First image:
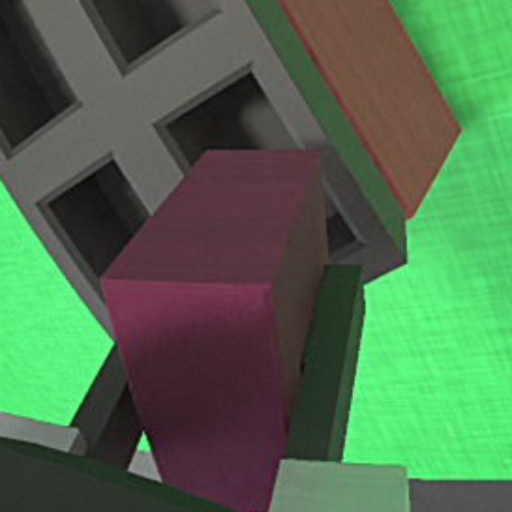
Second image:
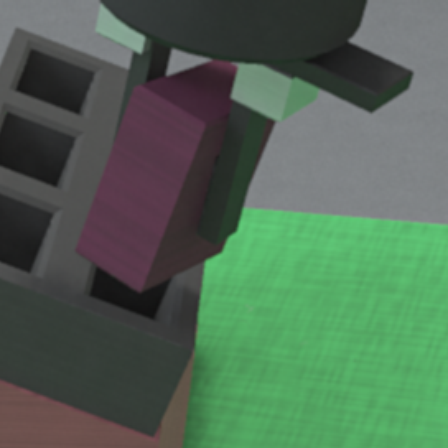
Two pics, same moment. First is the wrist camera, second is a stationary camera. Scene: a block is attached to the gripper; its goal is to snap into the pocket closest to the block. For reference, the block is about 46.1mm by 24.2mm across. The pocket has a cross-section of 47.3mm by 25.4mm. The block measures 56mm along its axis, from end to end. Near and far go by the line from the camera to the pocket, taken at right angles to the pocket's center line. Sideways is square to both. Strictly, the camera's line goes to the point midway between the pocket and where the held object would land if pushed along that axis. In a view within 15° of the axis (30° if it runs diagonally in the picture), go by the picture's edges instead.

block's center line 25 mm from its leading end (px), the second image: (176, 182)
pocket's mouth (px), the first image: (258, 186)
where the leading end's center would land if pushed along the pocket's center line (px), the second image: (133, 289)
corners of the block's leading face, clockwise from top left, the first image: (213, 153), (316, 151), (331, 330), (238, 329)
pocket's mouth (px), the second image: (137, 274)
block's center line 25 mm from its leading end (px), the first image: (250, 308)
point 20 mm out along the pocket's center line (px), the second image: (162, 218)
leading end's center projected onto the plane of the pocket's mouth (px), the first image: (282, 225)

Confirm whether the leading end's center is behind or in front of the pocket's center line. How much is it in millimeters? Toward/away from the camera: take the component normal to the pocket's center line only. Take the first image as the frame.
6 mm behind

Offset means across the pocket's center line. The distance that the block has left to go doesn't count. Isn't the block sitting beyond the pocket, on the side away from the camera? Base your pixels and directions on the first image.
Yes

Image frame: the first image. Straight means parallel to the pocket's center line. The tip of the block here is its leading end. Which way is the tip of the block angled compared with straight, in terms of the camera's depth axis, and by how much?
Toward the camera, 3°

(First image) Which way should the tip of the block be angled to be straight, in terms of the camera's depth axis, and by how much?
Away from the camera, 3°
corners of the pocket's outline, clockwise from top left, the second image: (106, 227), (182, 256), (171, 324), (90, 293)
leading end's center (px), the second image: (148, 254)
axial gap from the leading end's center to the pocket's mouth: 13 mm

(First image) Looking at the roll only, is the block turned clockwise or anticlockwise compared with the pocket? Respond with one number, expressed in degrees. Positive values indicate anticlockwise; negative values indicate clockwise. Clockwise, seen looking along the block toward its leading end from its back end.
-28

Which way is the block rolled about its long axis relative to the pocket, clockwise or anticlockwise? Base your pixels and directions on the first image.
clockwise
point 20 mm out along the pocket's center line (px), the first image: (240, 218)
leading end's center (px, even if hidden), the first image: (273, 247)
